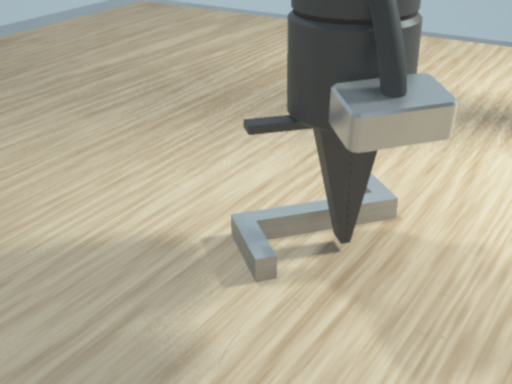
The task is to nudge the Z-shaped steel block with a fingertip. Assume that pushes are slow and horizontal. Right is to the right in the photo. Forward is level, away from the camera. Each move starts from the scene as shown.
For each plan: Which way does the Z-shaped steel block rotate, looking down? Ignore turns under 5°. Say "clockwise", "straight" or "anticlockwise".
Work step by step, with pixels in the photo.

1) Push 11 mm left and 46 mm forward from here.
Center of mass: (315, 216)
Path: (341, 239) to (319, 207)
Looking along the push, its line passes 9 mm right of the center of mass.
Pushing on the right turns it counterclockwise.
Answer: anticlockwise

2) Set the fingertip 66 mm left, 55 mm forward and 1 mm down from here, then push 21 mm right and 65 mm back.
Center of mass: (315, 216)
Path: (247, 203) to (277, 248)
Looking along the push, its line passes 39 mm right of the center of mass.
Pushing on the right turns it counterclockwise.
Answer: anticlockwise

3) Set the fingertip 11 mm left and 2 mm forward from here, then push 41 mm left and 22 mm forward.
Center of mass: (315, 216)
Path: (325, 237) to (266, 222)
Looking along the push, its line passes 19 mm left of the center of mass.
Pushing on the left turns it clockwise.
Answer: clockwise

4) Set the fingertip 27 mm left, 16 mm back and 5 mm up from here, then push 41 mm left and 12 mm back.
Center of mass: (315, 216)
Path: (304, 245) to (243, 256)
Looking along the push, its line passes 37 mm left of the center of mass.
Pushing on the left turns it clockwise.
Answer: clockwise

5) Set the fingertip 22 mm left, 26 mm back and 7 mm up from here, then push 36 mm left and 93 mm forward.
Center of mass: (315, 216)
Path: (313, 251) to (257, 187)
Looking along the push, its line passes 25 mm left of the center of mass.
Pushing on the left turns it clockwise.
Answer: clockwise

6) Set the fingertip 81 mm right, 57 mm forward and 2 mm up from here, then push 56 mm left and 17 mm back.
Center of mass: (315, 216)
Path: (438, 196) to (369, 207)
Looking along the push, its line passes 2 mm right of the center of mass.
That leaves almost no lever to turn it.
Answer: straight

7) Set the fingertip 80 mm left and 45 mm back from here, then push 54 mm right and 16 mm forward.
Center of mass: (315, 216)
Path: (223, 278) to (306, 263)
Looking along the push, its line passes 51 mm right of the center of mass.
Pushing on the right turns it counterclockwise.
Answer: anticlockwise

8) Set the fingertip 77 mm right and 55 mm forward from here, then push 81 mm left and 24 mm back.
Center of mass: (315, 216)
Path: (433, 200) to (331, 216)
Looking along the push, its line passes 1 mm right of the center of mass.
That leaves almost no lever to turn it.
Answer: straight
